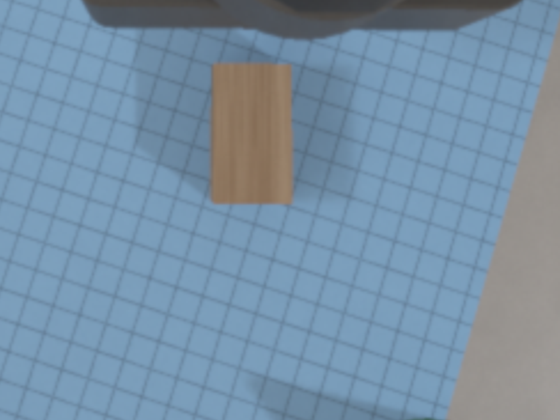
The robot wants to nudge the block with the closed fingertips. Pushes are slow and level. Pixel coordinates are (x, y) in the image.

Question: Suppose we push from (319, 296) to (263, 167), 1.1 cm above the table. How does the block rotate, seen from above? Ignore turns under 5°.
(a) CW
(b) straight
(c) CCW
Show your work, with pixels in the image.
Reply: In the image, it goes mostly up.
The center of mass is at (250, 133).
The push's line passes through the center of mass.
Pushing up, through the center of mass, slides it with almost no turn.
Answer: b
